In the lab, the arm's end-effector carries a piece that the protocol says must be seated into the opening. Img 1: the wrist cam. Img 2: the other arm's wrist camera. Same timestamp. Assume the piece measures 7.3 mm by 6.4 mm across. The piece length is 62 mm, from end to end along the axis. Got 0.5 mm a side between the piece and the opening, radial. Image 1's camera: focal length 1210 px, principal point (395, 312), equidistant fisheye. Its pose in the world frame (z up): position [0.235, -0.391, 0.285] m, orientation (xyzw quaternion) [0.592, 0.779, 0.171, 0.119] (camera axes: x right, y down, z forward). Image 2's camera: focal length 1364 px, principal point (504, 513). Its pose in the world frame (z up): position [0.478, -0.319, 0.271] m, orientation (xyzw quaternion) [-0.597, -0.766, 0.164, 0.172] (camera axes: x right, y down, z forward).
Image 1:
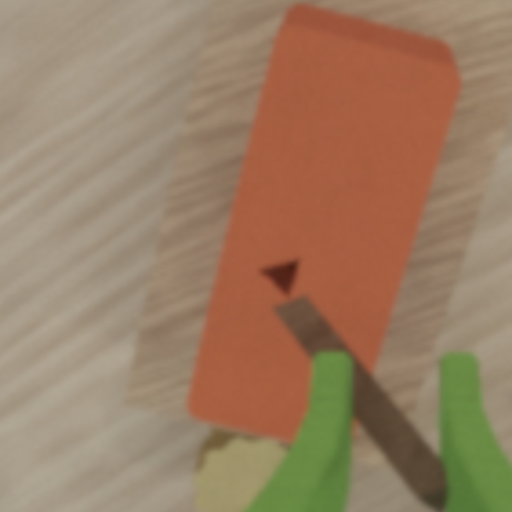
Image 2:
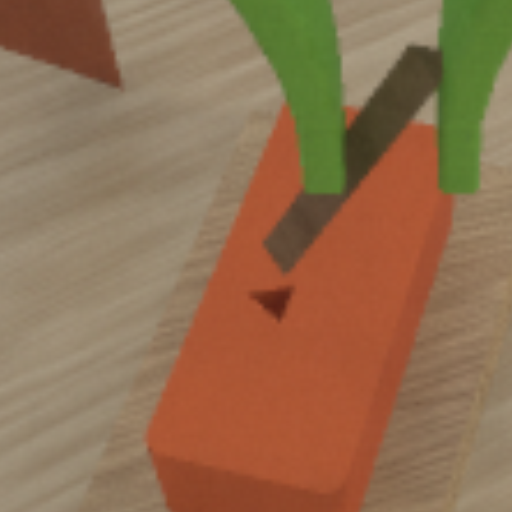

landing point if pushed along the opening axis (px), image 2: (288, 304)
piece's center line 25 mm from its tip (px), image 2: (335, 187)
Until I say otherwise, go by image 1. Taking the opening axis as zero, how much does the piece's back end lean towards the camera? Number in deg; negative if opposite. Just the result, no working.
-2.9
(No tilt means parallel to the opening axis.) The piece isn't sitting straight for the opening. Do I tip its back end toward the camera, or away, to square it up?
Toward
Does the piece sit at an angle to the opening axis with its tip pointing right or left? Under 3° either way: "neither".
left
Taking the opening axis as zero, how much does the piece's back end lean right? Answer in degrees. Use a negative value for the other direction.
26.0
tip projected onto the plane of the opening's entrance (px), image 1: (295, 280)
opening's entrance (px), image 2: (274, 300)
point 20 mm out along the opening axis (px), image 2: (265, 233)
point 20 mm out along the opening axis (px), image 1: (275, 316)
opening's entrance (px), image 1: (282, 276)
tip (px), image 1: (290, 309)
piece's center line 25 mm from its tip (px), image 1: (342, 376)
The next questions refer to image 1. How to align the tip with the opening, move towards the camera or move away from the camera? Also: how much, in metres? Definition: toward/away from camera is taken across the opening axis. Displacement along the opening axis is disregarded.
0.0004 m towards
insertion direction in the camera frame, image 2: [-0.07, 0.46, 0.89]
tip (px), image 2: (282, 255)
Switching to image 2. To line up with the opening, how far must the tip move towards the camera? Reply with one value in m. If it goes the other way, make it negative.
-0.0013
